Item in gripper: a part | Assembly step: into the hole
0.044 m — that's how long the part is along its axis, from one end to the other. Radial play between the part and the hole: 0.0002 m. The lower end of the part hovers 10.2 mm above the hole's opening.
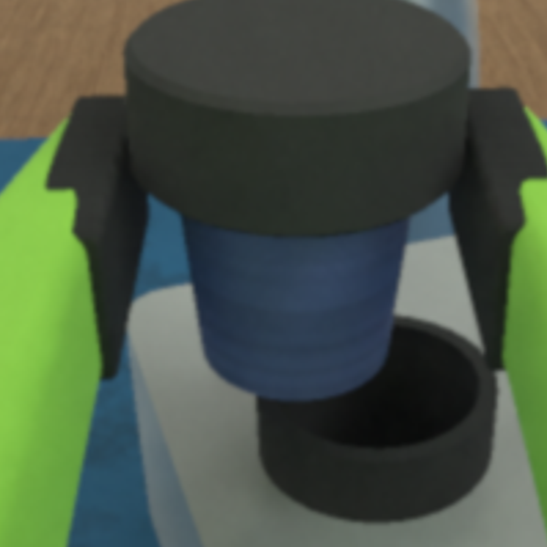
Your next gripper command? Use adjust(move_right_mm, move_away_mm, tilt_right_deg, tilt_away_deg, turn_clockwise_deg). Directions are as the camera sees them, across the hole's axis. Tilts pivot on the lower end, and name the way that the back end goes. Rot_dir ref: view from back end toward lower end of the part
adjust(11.3, 4.8, -2, 0, 0)
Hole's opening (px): x=376, y=381
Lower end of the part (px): x=294, y=342
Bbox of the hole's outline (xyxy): [273, 323, 480, 448]
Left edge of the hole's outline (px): x=273, y=381
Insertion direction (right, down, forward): [0.01, 0.89, 0.45]
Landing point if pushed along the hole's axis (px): x=296, y=402
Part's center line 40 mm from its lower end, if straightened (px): x=287, y=63
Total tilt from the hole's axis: 2 degrees
